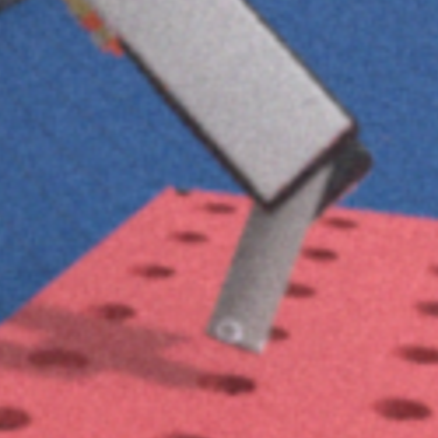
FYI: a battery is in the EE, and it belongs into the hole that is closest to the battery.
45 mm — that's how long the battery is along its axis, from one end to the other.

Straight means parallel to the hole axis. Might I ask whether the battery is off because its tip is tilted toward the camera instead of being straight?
Yes
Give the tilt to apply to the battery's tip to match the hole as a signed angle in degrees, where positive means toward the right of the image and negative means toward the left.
+16°
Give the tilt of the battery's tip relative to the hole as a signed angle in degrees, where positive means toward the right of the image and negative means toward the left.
-16°
